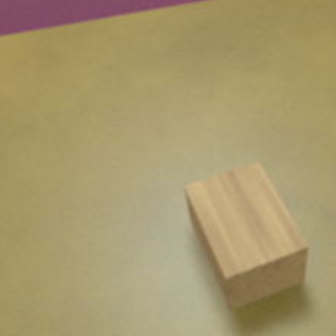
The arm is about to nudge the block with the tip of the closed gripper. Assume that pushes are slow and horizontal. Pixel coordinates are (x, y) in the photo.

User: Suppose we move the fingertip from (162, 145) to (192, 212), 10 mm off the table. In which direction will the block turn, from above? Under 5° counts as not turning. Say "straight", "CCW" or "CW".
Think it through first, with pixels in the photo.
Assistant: In the photo, it goes mostly down.
The center of mass is at (244, 233).
The push's line passes left of the center of mass.
Pushing down, left of the center of mass, turns it counterclockwise.
Answer: CCW
